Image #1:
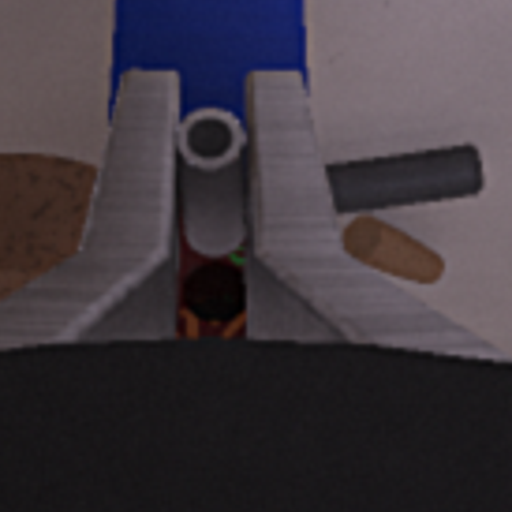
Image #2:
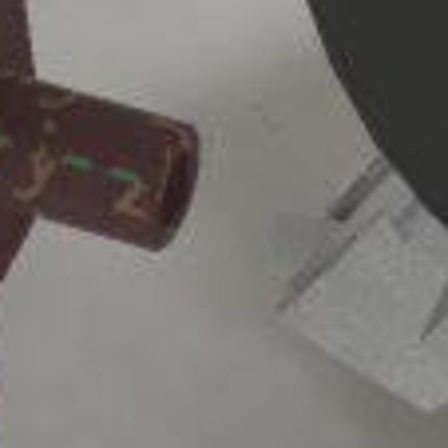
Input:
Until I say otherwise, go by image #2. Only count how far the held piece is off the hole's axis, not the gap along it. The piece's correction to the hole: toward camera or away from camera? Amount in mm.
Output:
Toward camera, 2.9 mm.
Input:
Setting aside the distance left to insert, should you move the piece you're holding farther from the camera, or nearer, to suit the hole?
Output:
Nearer
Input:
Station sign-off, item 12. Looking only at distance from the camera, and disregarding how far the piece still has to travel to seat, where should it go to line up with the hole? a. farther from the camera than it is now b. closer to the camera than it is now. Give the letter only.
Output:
b
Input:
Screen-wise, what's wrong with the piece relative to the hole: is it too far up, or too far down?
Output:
It's too far down on the screen.
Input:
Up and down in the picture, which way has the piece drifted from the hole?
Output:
Down
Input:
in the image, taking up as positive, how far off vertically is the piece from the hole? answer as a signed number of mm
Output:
-1.9 mm
